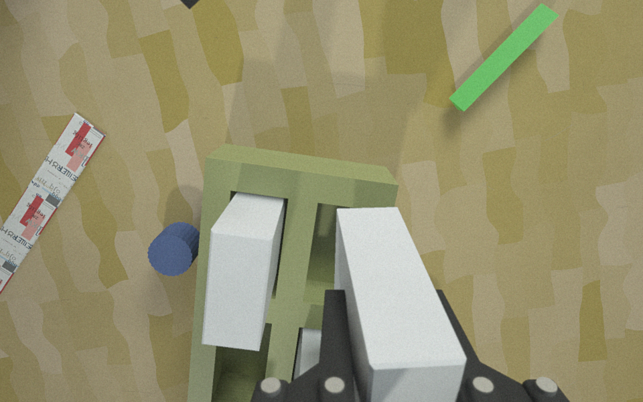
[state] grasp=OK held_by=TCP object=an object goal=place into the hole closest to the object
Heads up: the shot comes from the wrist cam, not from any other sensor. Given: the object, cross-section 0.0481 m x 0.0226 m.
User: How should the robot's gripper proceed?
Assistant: Swing the object's tail end 2° left and 13° towards the camera, pivoting on its tip. Twist it 8° clockwise, as seen from its tail end. Move the object 11 mm left and 13 mm away from the camera. Then slide it straight in.
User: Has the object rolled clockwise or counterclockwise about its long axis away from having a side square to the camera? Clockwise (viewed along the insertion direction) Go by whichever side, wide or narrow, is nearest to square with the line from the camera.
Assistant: clockwise
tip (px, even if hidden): [363, 259]
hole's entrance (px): [337, 258]
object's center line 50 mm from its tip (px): [389, 359]
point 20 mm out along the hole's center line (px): [339, 276]
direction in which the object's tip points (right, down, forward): [-0.08, -0.48, 0.87]
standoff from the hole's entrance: 35 mm
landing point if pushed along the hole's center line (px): [356, 229]
